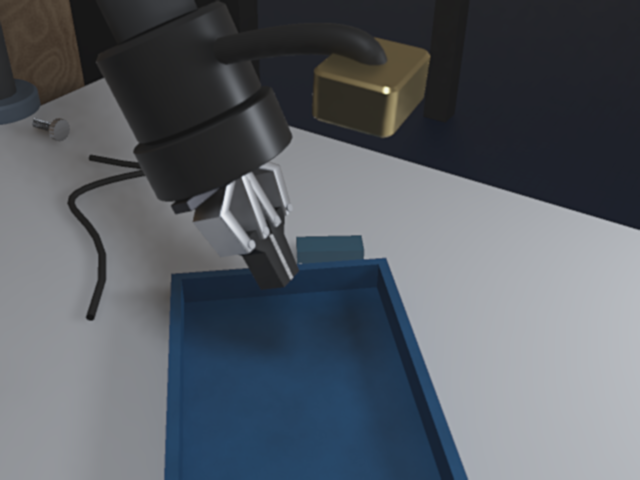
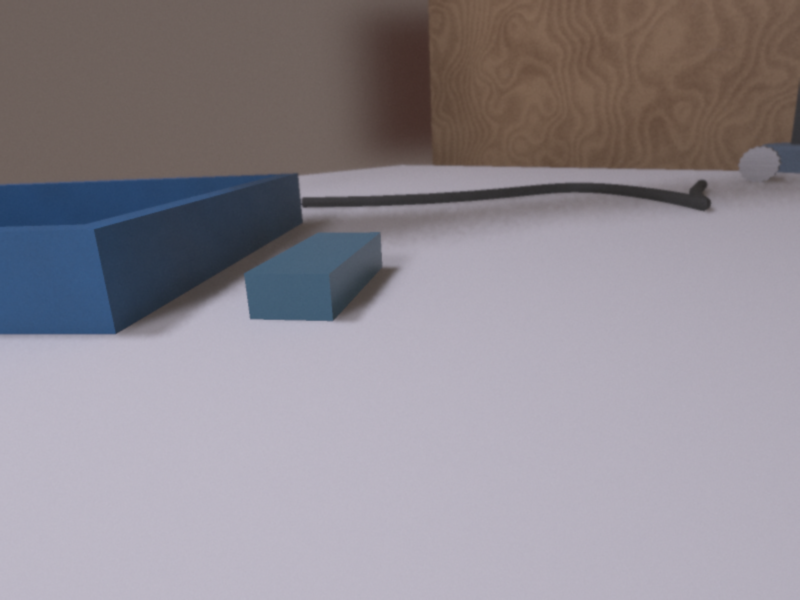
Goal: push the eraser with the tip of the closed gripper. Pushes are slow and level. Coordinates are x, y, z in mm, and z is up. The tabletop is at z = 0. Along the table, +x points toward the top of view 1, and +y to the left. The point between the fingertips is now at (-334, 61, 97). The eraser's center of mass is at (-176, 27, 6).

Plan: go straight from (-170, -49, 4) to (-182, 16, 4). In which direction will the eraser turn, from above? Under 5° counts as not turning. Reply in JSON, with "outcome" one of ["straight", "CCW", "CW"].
{"outcome": "CW"}
